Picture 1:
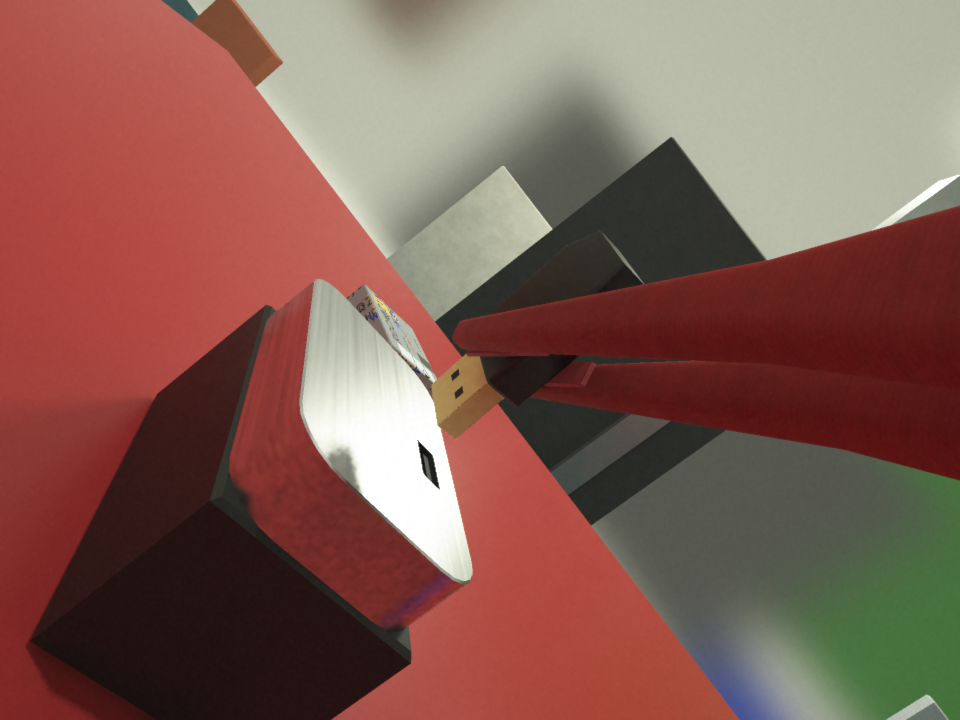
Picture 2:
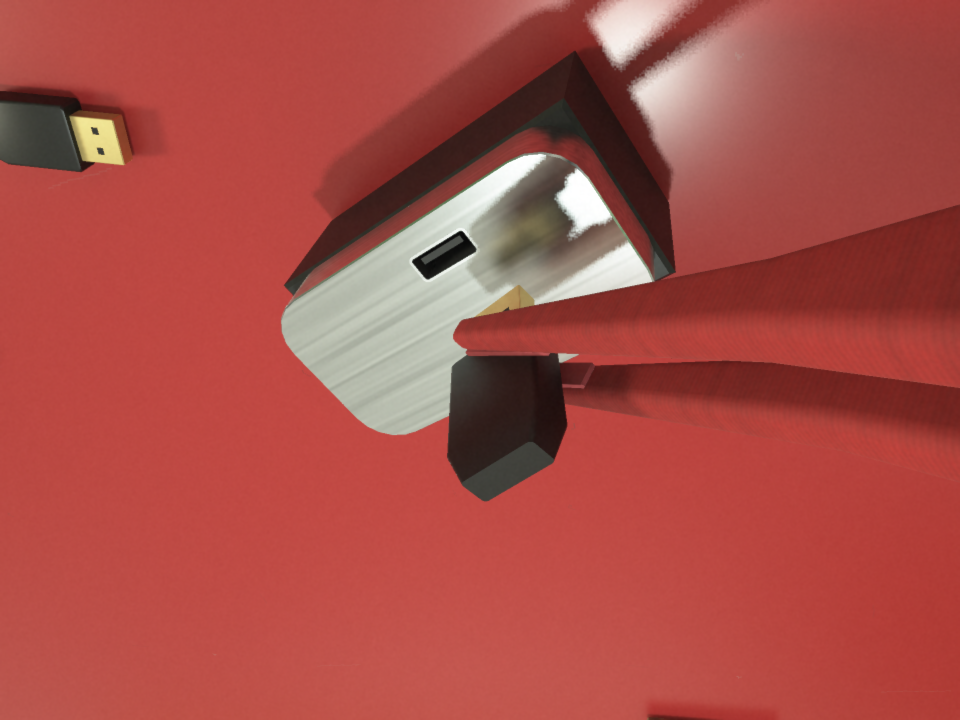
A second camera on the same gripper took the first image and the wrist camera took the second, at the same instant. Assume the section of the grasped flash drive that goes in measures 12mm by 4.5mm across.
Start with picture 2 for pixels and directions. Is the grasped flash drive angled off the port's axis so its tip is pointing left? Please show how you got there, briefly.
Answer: Tip at (501, 310)
30 mm back along its center line: (505, 425)
If it were straight, that would be at (472, 418)
The difference has a component of 33.4 px right
At about 6.74 px/mm, that's 33.4 / 6.74 = 5.0 mm
Its tail end leans asin(5.0 / 30) = 10° that way, so its tip points left
Final answer: Yes
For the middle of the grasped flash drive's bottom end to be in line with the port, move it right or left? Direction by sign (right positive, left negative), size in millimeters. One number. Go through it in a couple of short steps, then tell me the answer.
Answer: Tip at (501, 310), port at (443, 255)
Gap along the axis ≈ 10.8 mm
Pushed straight in, it lands at (509, 279)
Its miss has a component of 69.5 px right
Scale that way ≈ 5.23 px/mm
Offset = 69.5 / 5.23 = 13.3 mm
Final answer: -13.3
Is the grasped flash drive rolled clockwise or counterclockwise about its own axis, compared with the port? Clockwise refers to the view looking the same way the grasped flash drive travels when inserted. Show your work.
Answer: Across its tip, its midline runs from (476, 328) to (526, 291)
Matched to the port, that would run from (474, 326) to (528, 293)
So it's rolled about 5° counterclockwise
Final answer: Counterclockwise
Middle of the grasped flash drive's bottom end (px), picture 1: (442, 411)
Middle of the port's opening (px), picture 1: (428, 464)
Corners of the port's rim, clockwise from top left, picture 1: (416, 438), (433, 455), (440, 491), (422, 474)
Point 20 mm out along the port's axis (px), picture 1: (512, 401)
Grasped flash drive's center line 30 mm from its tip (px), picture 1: (575, 295)
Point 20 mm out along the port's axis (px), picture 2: (420, 312)
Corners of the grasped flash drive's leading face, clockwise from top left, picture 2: (468, 320), (518, 283), (534, 299), (484, 335)
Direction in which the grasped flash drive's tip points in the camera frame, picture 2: [0.01, -0.62, 0.78]
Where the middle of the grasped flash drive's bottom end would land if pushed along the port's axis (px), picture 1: (393, 448)
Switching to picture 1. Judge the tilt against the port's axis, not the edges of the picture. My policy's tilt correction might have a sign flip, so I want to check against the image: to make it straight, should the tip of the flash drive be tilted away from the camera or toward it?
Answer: The tip should be tilted toward the camera.
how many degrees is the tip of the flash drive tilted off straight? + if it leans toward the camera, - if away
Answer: -9°
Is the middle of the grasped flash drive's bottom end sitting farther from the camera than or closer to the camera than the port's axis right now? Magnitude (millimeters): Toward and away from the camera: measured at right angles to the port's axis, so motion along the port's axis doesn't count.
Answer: Closer, 11.9 mm
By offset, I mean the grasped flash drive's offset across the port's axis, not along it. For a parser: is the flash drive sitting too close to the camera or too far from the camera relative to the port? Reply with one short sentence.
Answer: It is too close to the camera.
